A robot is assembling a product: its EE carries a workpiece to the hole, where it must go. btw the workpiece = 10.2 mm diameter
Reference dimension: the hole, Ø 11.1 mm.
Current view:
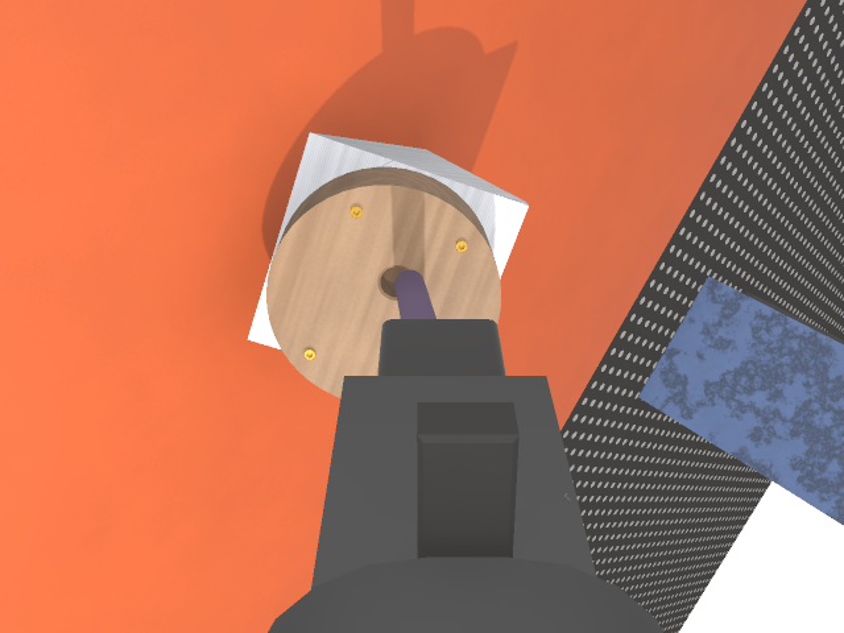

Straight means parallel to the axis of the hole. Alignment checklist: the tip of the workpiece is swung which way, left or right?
left
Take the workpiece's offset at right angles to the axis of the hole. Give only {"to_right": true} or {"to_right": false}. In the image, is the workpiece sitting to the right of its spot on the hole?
{"to_right": true}
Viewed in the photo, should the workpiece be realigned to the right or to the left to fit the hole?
Left
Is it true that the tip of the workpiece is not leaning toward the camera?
Yes
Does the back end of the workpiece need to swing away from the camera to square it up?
Yes
